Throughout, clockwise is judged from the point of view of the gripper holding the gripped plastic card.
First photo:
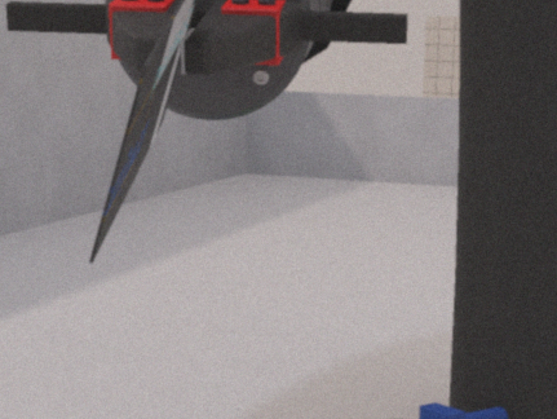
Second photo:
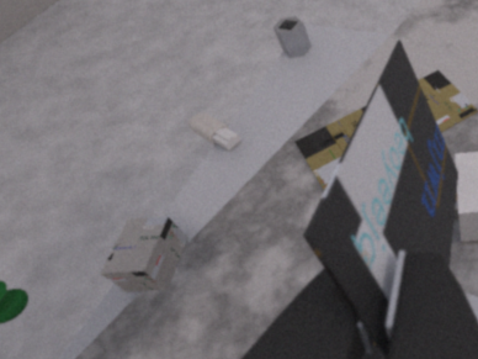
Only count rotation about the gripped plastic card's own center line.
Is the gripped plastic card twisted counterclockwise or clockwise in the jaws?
Counterclockwise

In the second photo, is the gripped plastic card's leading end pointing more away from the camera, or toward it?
Away
